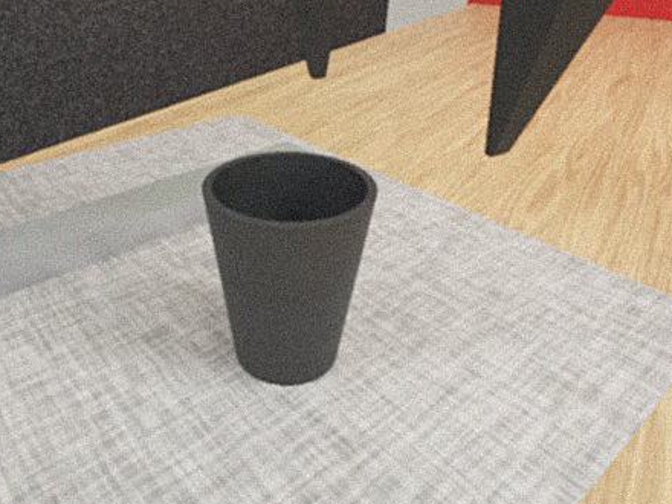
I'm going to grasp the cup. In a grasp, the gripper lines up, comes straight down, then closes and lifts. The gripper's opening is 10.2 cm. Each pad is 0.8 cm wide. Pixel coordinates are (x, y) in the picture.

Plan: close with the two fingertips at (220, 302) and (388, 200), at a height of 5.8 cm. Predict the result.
It's held firmly, and lifts cleanly.
